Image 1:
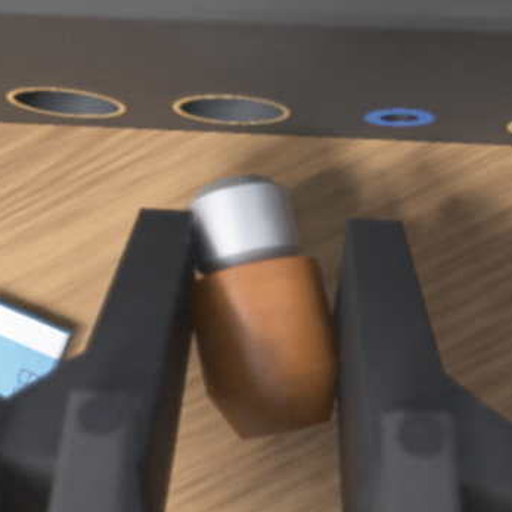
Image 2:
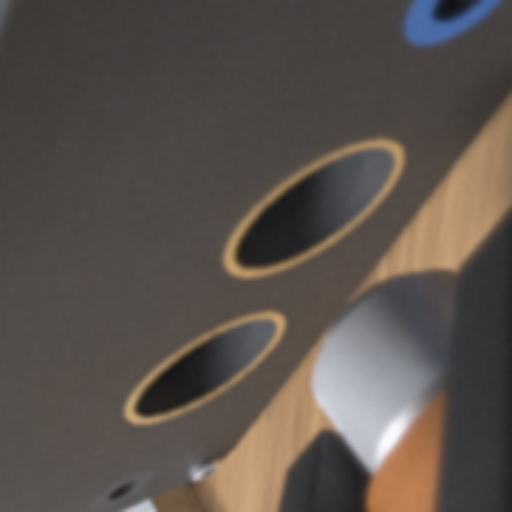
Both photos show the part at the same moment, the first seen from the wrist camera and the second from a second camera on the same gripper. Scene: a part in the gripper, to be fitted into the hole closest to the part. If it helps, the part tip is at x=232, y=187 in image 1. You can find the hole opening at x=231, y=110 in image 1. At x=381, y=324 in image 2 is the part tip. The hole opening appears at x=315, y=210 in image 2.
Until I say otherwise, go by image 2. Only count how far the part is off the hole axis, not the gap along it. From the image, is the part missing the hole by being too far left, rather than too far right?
Yes
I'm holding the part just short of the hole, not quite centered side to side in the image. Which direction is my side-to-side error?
Leftward.
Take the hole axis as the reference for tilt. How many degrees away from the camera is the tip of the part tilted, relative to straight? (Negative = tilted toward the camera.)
18°
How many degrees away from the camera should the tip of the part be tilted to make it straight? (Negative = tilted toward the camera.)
-18°
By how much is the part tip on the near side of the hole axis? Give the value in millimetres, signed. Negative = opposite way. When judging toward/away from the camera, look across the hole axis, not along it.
2
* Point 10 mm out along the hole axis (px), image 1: x=227, y=174
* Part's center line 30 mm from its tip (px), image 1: x=275, y=382
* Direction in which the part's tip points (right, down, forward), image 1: [-0.20, -0.96, 0.19]
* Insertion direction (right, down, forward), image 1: [0.05, -1.00, 0.02]
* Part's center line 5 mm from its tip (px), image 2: x=414, y=365
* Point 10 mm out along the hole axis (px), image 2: x=380, y=301
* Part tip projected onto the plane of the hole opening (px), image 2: x=299, y=209
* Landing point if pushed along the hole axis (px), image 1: x=237, y=107
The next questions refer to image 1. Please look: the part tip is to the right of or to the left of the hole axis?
Right
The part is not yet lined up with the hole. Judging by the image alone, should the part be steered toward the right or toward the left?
Toward the left
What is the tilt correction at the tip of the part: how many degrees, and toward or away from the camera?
11° toward the camera
